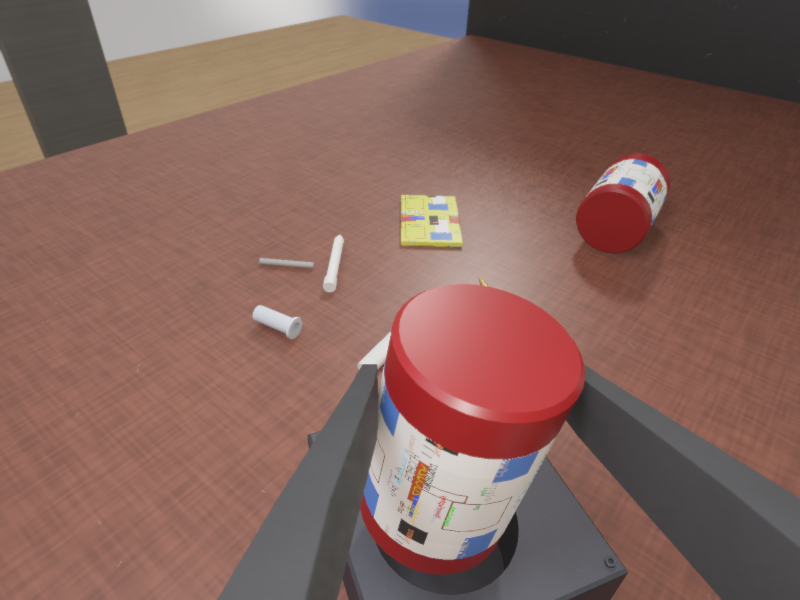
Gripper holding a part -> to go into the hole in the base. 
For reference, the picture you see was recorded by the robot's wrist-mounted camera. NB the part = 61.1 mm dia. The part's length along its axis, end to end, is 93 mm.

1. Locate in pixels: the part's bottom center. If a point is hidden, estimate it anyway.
[431, 502]

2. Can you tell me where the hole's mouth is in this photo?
[444, 517]

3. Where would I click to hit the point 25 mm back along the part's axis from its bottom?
[443, 467]

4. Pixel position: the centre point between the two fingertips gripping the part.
[469, 389]

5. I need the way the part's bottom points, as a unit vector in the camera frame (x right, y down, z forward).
[-0.16, 0.77, 0.62]

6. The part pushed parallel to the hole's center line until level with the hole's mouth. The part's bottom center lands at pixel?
[429, 518]

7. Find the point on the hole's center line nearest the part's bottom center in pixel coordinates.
[447, 501]

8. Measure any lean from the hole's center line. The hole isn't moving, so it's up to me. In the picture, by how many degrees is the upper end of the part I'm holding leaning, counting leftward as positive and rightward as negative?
-7.2°

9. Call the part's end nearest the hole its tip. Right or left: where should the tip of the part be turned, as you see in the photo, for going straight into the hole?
right

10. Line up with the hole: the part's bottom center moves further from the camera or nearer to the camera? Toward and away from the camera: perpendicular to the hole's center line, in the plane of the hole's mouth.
Further

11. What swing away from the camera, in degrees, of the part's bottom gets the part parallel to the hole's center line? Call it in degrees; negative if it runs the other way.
1.7

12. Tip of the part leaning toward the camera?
Yes

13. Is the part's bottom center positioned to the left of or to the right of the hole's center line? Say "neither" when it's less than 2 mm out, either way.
Left

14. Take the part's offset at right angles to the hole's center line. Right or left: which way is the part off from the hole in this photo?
It's off to the left.

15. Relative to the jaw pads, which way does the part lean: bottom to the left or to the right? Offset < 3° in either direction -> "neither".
Left

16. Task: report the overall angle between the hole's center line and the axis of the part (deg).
7.4
